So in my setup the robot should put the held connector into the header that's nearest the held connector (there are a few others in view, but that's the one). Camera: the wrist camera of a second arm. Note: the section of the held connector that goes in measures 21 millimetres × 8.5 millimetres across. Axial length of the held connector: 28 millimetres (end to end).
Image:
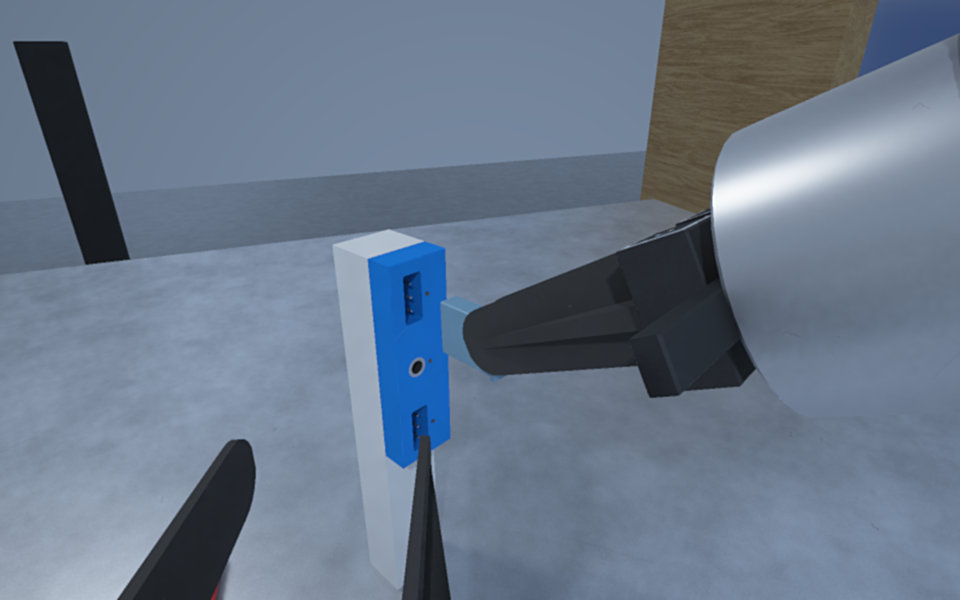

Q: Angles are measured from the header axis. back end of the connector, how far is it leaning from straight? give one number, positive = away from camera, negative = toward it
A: -4°

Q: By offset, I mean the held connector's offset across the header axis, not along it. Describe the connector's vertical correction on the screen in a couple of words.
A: Move it up

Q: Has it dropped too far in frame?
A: Yes

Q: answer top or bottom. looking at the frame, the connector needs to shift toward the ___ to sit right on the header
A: top
